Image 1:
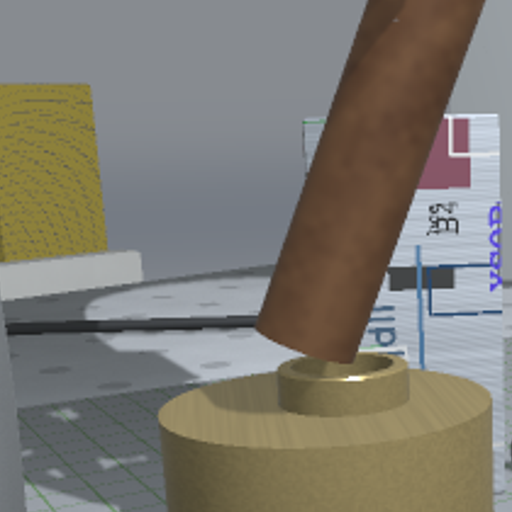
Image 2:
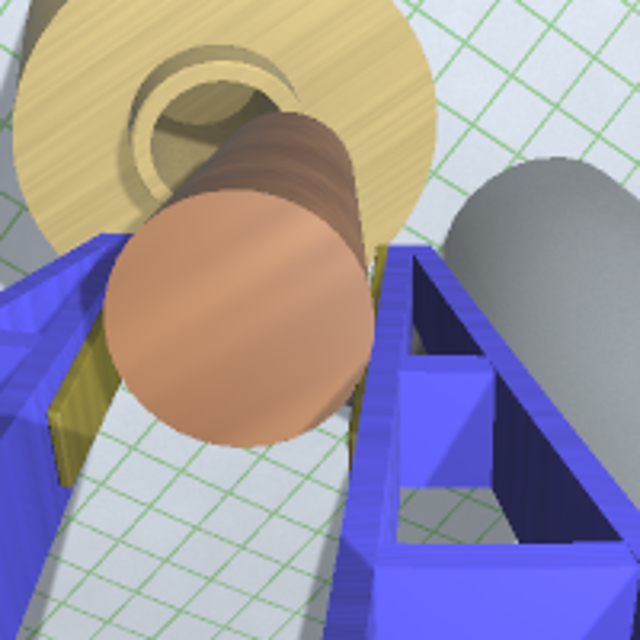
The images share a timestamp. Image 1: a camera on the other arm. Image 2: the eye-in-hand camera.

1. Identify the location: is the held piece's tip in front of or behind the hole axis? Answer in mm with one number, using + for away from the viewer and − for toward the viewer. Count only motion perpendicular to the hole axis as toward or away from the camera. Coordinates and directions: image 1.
-5

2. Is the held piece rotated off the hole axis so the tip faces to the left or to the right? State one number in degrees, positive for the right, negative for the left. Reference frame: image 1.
-22.5
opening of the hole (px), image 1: (342, 364)
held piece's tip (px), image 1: (304, 344)
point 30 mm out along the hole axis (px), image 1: (333, 202)
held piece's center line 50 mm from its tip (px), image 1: (399, 76)
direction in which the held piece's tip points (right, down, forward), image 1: [-0.36, 0.92, 0.18]
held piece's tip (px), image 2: (284, 180)
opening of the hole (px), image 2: (220, 145)
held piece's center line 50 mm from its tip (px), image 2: (263, 244)
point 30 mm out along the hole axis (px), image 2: (250, 253)
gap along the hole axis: 5 mm
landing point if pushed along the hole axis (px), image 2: (278, 163)
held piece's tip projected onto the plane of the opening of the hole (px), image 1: (306, 372)
